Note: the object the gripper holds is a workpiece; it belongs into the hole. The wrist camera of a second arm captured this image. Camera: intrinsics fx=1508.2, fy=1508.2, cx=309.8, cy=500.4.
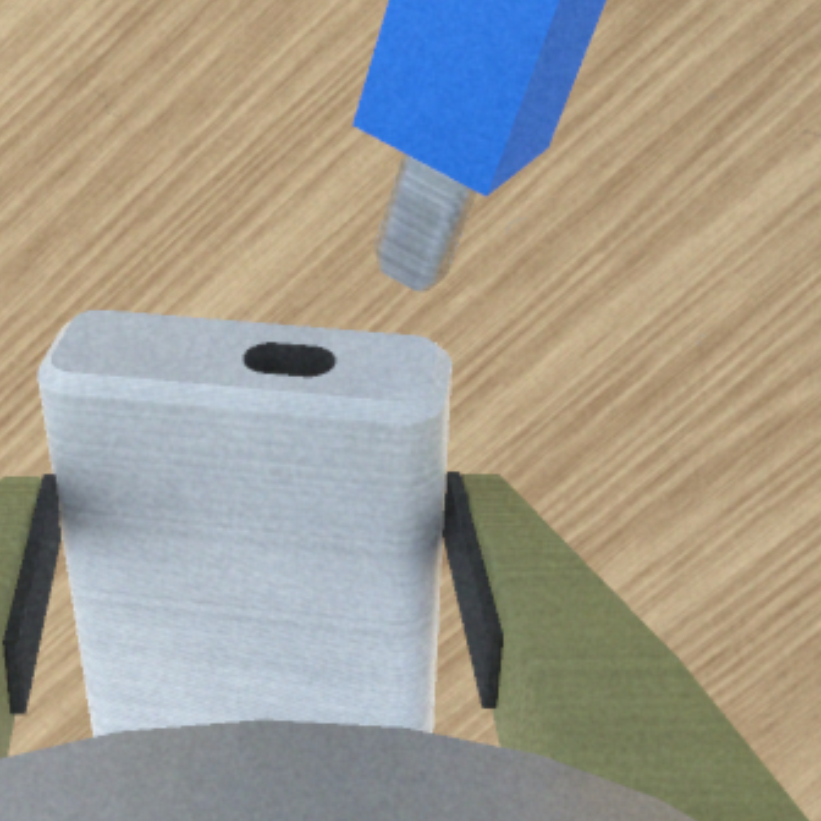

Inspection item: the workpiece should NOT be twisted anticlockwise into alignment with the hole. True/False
False

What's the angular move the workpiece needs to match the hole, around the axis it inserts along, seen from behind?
21 degrees counterclockwise

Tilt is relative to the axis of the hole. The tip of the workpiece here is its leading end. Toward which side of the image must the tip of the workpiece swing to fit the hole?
Right

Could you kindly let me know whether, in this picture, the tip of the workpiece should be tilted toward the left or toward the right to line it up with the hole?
The tip should be tilted toward the right.

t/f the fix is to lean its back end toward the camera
false

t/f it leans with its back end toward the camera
true

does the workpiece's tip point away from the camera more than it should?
yes

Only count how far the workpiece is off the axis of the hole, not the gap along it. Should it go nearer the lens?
Yes

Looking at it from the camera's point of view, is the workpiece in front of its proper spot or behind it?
behind

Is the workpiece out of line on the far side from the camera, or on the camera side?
On the far side from the camera, 8.7 mm.

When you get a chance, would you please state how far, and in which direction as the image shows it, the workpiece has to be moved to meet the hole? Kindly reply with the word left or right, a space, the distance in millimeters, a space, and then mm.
left 11.1 mm
